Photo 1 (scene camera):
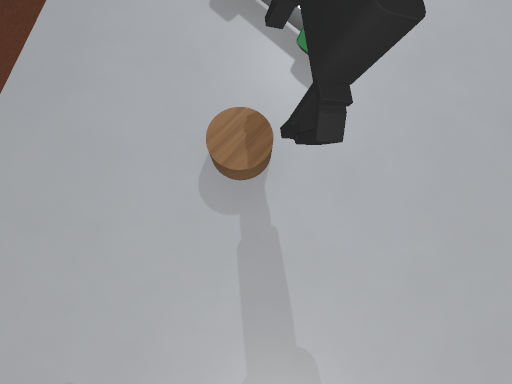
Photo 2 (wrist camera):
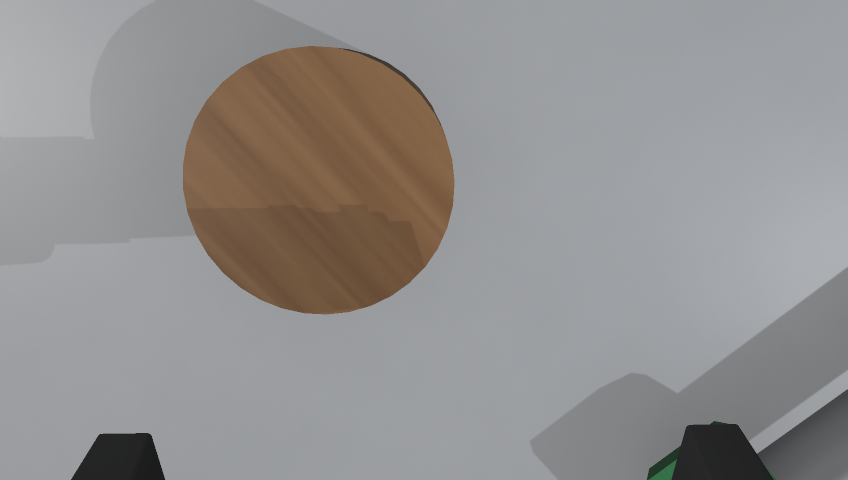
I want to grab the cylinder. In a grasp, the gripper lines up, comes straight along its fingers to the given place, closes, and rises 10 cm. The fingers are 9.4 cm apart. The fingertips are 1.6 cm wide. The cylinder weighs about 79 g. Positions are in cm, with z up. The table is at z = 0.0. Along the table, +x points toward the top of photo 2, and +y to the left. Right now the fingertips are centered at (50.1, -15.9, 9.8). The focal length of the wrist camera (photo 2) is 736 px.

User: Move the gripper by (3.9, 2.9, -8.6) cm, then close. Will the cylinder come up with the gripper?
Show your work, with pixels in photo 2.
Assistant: Open fingertips: (145, 177) and (479, 173)
Their height above the table: 1.3 cm
Way in: clear.
The fingers overlap it by 2.9 cm from their tips.
Width at the pads: 6.6 cm
Once gripped, the pads press on it head-on.
Weight: about 79 g
Center of mass: (327, 174)
The pads can hold that.
Answer: Yes

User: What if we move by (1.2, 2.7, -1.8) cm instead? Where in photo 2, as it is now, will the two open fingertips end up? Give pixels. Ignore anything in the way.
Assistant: (49, 363) and (516, 357)
